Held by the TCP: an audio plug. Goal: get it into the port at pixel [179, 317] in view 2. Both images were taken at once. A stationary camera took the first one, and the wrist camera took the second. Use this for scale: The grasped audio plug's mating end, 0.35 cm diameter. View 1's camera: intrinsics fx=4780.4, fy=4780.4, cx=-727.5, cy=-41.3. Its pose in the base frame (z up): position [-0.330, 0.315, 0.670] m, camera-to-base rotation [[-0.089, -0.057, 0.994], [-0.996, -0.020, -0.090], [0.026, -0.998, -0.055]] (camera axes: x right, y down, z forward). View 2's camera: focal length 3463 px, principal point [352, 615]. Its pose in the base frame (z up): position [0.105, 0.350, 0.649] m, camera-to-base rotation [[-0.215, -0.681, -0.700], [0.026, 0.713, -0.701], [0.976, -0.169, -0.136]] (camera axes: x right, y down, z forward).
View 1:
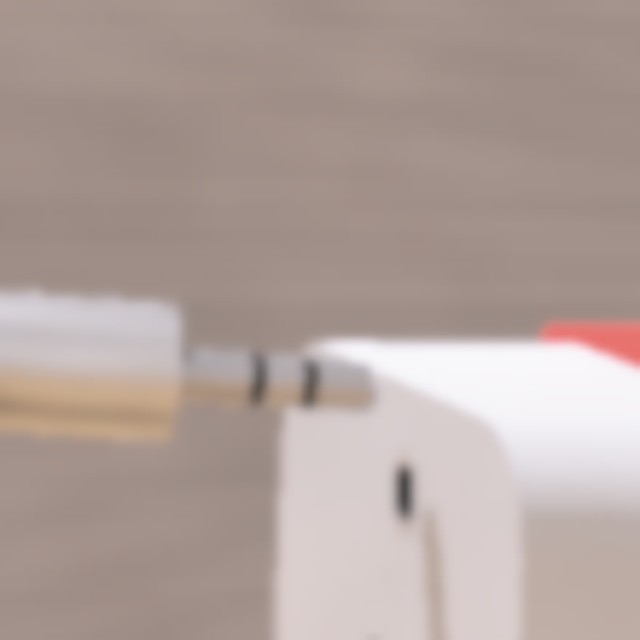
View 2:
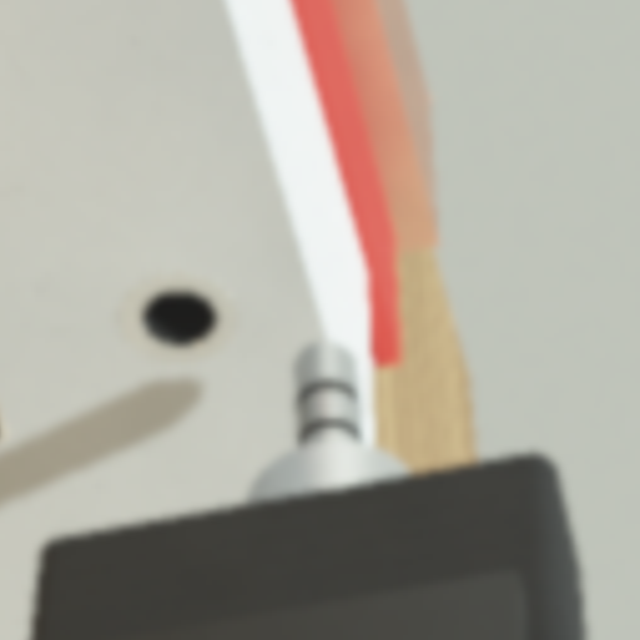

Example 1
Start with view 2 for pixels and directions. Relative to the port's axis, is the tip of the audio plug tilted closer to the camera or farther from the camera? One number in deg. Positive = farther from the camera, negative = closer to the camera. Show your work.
If it were straight, the audio plug would be seen about 41° from end-on
It's seen about 34° from end-on
Its back end leans 41 - 34 = 7° closer to the camera, so its tip points farther from the camera
So: 7

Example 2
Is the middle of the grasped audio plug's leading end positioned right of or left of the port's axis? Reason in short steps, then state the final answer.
Tip at [325, 362], port at [179, 317]
Gap along the axis ≈ 3.1 mm
Pushed straight in, it lands at [324, 324]
Its miss has a component of 144.8 px right
Scale that way ≈ 18.53 px/mm
Offset = 144.8 / 18.53 = 7.8 mm
So: Right

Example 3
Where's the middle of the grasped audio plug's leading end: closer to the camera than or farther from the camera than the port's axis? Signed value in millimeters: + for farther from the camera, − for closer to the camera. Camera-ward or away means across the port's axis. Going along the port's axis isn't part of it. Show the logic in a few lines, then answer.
View 2: tip at [325, 362], port at [179, 317]
View 1: tip at [375, 388], port at [405, 491]
Let g be the gap along the axis, d the offset away from view 2's camera, and s the offset to the right in view 2
s ≈ 7.8 mm
In view 2 it looks 2.2 mm out along the axis: 0.65 g + 0.76 d - 0.02 s = 2.2
In view 1 it looks 1.8 mm out along the axis: 0.95 g - 0.29 d - 0.12 s = 1.8
Solving: g = 3.0 mm, d = 0.5 mm
So: 0.5

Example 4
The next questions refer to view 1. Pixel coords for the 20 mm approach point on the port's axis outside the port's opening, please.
[120, 488]

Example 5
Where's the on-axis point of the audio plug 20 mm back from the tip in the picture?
[81, 366]

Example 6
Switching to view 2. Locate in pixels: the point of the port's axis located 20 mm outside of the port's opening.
[175, 579]

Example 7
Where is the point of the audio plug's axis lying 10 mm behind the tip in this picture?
[331, 471]

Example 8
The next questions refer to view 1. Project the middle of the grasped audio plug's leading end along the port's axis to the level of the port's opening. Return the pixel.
[420, 388]
